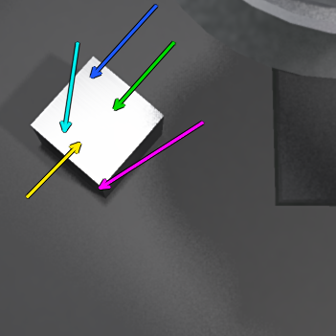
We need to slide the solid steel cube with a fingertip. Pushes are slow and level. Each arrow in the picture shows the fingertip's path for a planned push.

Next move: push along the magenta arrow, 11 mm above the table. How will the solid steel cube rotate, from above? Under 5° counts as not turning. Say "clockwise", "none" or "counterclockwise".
clockwise
